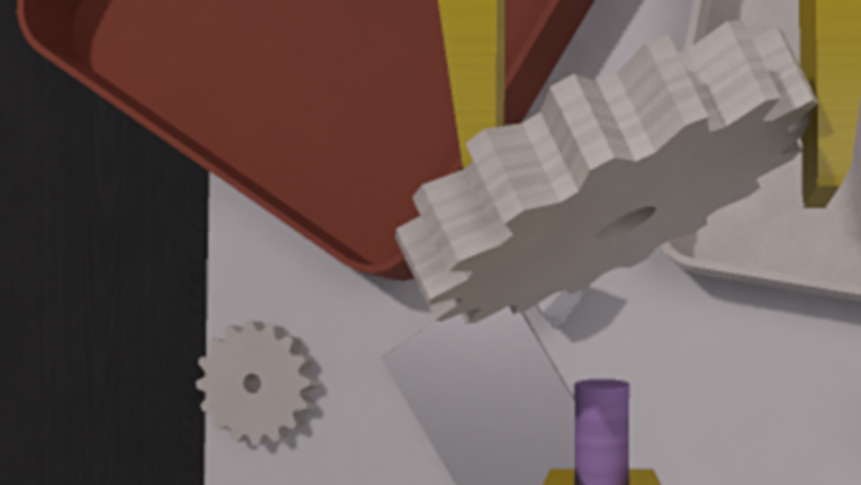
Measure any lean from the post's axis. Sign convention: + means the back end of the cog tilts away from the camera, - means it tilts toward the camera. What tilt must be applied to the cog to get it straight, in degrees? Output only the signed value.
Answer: -17
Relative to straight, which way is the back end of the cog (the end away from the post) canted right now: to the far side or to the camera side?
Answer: Far side
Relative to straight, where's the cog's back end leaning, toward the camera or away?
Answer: It's leaning away from the camera.
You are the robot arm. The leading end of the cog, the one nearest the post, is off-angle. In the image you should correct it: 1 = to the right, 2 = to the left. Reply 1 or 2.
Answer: 2
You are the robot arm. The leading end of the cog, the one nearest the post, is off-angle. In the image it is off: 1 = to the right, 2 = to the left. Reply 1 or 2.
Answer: 1
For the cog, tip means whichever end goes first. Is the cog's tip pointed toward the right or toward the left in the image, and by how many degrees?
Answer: Toward the right, 26°
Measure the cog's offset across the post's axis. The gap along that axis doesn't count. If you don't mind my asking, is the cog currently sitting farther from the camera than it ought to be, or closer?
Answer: closer
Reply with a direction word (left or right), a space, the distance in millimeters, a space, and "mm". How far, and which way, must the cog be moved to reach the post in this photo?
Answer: left 3 mm
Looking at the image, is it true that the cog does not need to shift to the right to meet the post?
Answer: Yes
